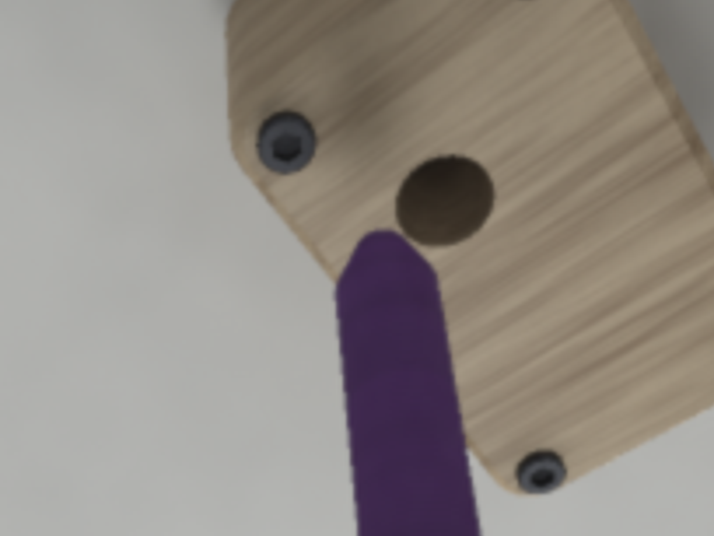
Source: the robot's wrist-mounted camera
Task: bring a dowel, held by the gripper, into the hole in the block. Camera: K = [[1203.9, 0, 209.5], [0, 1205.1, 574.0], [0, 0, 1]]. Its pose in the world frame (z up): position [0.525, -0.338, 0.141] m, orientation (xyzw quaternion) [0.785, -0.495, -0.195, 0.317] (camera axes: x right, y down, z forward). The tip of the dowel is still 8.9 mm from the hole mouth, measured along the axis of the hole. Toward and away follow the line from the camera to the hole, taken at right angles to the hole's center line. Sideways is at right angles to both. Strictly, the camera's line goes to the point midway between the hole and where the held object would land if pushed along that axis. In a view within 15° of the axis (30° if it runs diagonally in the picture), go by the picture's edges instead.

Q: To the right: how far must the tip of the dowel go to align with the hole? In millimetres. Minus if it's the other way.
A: 7.0
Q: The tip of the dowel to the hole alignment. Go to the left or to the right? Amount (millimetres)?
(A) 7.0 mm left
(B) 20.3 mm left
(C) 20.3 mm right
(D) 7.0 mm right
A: D
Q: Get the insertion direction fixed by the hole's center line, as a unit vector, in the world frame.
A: [0.00, 0.00, -1.00]
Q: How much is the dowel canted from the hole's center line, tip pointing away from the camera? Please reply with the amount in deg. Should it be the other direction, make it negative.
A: -10.4
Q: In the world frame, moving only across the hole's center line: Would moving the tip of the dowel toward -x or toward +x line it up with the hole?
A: +x
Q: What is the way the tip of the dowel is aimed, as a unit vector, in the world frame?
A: [0.17, 0.08, -0.98]
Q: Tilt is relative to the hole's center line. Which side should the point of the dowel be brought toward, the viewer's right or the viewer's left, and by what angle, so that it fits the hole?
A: The viewer's left, 3.9°
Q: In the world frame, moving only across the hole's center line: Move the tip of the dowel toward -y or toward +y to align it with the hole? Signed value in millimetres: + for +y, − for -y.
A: -6.5
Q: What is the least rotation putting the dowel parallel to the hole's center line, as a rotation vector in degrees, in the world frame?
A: [-5, 10, 0]
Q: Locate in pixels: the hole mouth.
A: (444, 202)
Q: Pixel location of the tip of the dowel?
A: (381, 249)
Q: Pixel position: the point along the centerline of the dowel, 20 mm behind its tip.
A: (401, 404)
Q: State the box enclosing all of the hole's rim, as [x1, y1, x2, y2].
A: [395, 154, 494, 247]
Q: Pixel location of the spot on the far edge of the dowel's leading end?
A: (387, 268)
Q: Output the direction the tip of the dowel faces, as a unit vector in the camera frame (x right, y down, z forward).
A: [-0.01, -0.82, 0.58]
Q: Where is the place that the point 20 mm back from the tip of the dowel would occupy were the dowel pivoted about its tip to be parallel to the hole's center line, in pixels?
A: (407, 369)
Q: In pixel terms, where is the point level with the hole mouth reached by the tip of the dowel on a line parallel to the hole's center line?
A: (371, 205)
